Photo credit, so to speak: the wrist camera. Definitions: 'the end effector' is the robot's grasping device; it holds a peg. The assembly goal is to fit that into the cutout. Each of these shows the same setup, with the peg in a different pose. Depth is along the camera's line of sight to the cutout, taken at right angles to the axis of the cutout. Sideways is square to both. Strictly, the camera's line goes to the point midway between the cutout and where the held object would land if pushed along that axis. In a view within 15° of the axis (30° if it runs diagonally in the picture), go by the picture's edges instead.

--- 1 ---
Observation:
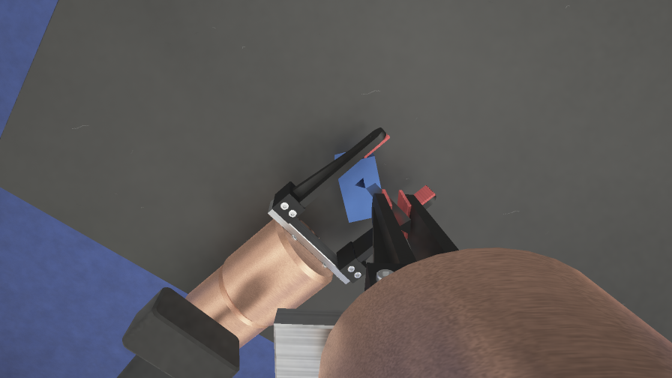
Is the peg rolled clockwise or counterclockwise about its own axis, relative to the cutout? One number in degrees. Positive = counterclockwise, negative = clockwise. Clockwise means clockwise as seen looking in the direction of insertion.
-13.1

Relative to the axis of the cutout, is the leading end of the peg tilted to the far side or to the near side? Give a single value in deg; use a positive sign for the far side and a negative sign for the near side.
5.0

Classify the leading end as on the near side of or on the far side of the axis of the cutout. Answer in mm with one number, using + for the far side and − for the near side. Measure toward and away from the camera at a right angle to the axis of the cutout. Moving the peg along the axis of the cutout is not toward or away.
-5.3
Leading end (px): [372, 188]

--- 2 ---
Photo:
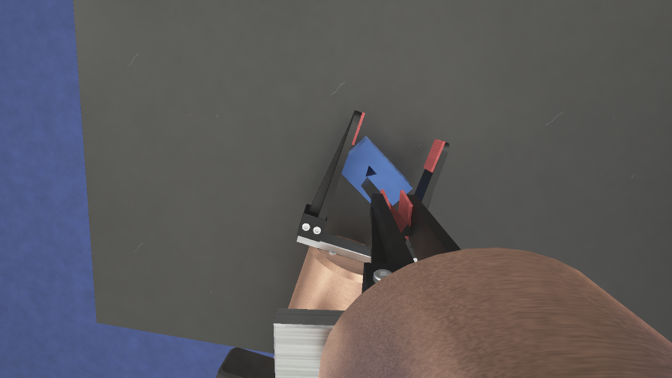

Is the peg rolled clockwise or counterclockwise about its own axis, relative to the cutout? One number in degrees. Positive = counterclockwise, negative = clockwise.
-17.9

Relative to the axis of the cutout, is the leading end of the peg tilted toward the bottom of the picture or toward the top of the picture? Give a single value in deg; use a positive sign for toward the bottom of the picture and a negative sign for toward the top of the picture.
-4.3

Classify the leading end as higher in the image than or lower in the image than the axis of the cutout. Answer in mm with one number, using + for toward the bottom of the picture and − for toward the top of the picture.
2.9
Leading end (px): [366, 182]

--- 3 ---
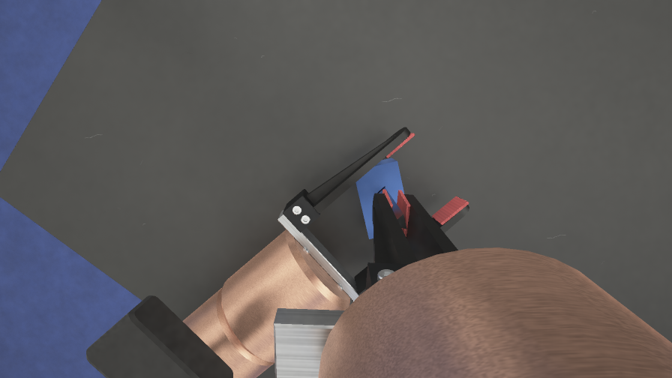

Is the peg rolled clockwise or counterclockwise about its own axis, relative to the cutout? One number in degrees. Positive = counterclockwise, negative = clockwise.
0.0

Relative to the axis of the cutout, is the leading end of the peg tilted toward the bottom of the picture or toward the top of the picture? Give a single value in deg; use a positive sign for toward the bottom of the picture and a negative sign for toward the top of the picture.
0.0

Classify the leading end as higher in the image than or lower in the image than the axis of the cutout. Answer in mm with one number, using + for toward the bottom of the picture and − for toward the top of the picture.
-0.2
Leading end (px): [383, 193]

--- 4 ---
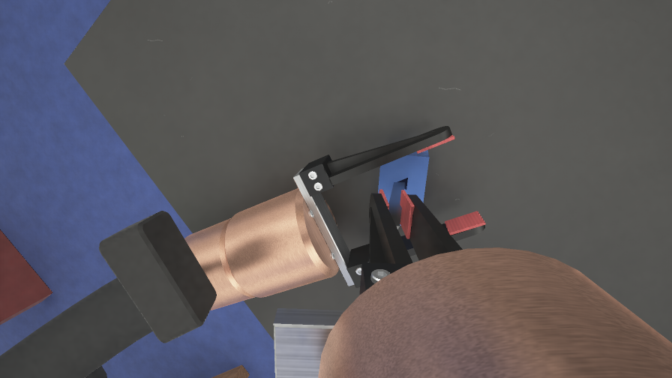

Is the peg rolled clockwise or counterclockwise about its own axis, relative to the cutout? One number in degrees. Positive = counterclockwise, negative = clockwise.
-24.0

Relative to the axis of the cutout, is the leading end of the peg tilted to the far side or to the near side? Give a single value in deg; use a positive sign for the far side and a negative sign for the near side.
0.0

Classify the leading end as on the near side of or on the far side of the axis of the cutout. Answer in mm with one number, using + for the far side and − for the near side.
1.7
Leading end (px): [399, 185]

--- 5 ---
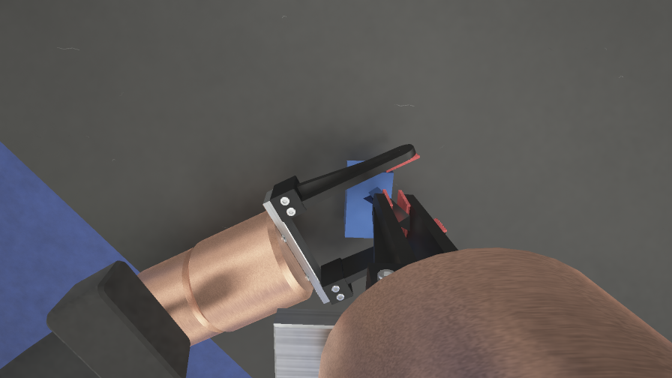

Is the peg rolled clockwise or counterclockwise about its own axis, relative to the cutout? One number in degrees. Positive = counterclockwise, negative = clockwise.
4.9

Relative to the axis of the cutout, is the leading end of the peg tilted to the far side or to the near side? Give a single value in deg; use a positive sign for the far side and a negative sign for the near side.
6.7

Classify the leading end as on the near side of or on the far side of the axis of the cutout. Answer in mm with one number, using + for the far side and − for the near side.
-4.9
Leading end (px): [374, 192]

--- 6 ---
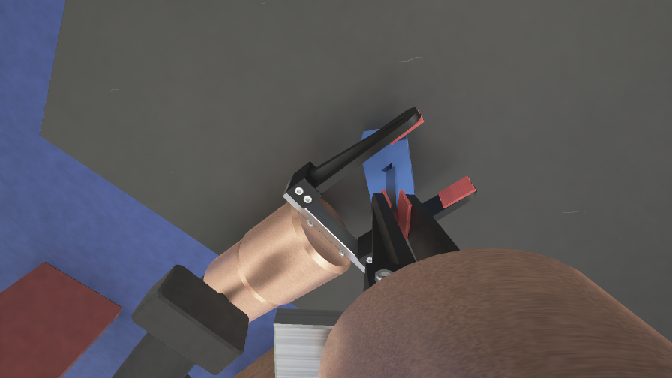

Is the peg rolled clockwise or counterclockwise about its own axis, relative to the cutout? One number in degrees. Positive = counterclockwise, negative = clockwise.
2.3

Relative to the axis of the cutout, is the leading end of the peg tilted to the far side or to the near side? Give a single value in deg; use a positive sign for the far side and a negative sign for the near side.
-0.5

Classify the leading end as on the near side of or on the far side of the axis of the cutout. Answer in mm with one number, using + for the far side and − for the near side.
-0.5
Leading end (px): [392, 171]

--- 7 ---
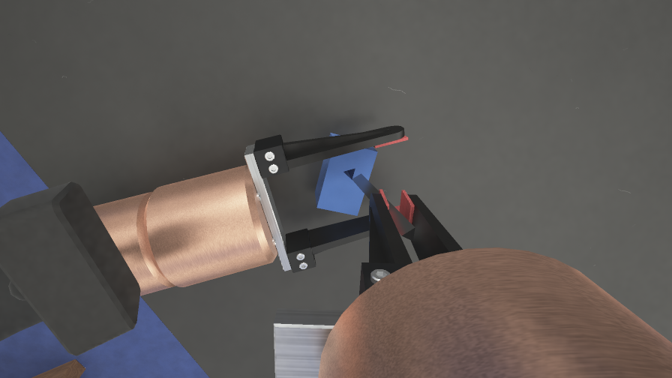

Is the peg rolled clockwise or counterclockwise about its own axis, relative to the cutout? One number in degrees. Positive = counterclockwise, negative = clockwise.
13.0

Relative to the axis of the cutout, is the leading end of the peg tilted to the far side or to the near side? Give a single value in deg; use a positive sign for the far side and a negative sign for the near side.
-6.5

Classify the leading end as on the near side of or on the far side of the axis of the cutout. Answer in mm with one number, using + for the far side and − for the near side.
2.4
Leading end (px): [357, 178]
